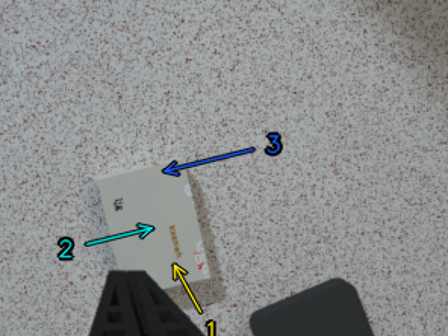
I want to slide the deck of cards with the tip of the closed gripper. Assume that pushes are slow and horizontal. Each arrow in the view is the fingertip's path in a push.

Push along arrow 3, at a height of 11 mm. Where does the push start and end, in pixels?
From (253, 149) to (164, 171)

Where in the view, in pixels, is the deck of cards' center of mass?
(152, 226)

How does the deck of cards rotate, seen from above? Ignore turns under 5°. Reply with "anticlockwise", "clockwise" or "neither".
anticlockwise
